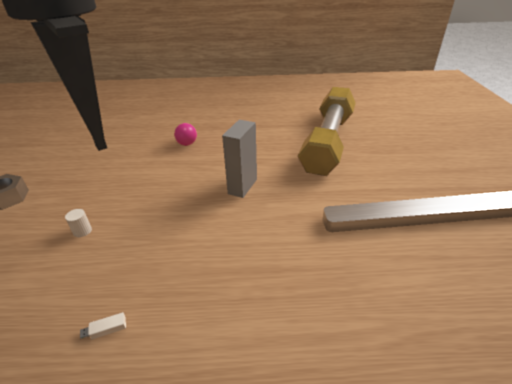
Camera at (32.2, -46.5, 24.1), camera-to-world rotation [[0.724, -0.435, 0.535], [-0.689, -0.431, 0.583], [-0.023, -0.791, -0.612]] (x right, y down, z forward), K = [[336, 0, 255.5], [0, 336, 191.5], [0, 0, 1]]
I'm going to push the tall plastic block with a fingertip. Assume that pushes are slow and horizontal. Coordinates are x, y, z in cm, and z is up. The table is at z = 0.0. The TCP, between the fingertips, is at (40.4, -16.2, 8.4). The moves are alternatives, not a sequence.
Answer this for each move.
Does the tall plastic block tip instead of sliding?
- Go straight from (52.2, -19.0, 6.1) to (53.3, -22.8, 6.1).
Yes.
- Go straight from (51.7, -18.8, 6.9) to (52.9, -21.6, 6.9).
Yes.
